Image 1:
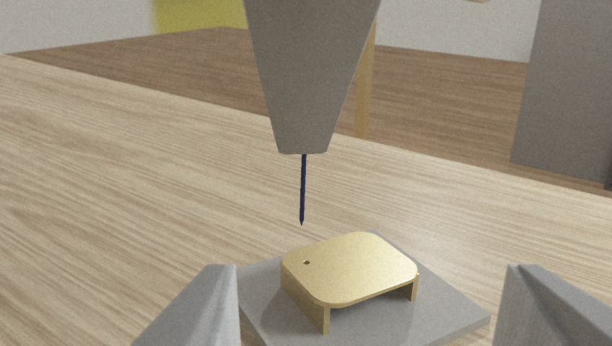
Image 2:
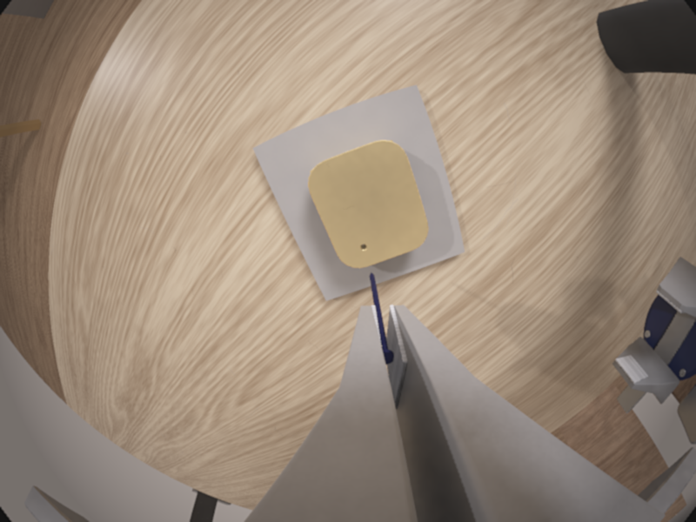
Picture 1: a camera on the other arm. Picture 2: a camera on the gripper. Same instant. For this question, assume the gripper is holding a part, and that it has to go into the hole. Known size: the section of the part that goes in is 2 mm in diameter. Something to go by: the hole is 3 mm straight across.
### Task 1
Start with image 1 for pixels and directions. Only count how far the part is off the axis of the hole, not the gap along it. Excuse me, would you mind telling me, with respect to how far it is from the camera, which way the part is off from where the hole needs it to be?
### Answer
Too near the camera

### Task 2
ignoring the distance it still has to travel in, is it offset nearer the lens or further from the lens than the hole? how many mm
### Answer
nearer the lens, 2.3 mm

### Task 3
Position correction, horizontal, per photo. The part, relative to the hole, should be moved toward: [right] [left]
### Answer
Right

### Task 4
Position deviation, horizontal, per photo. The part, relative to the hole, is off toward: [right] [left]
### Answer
Left

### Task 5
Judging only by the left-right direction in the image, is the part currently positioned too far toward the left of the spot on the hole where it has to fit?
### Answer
Yes
